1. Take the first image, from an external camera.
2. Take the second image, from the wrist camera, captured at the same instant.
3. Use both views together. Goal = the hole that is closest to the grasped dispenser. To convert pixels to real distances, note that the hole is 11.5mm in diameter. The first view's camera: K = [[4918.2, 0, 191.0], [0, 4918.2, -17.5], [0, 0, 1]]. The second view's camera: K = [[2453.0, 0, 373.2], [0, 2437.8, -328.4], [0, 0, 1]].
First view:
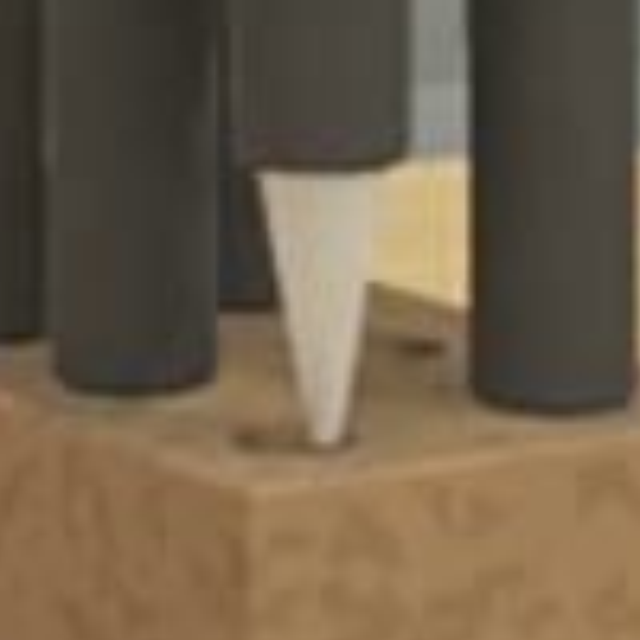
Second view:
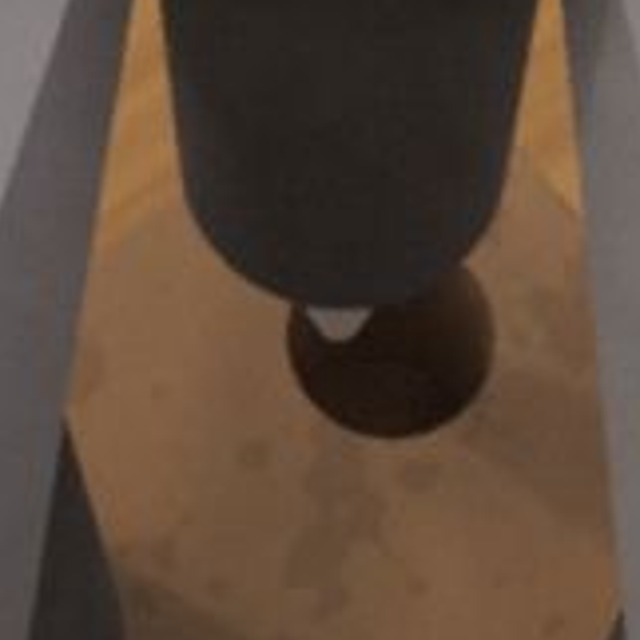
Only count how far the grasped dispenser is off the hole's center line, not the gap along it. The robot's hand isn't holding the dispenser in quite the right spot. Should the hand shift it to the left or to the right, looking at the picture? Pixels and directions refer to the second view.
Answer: It should shift it to the right.
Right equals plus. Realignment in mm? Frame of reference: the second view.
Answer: 2.9 mm
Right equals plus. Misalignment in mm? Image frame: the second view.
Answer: -2.9 mm
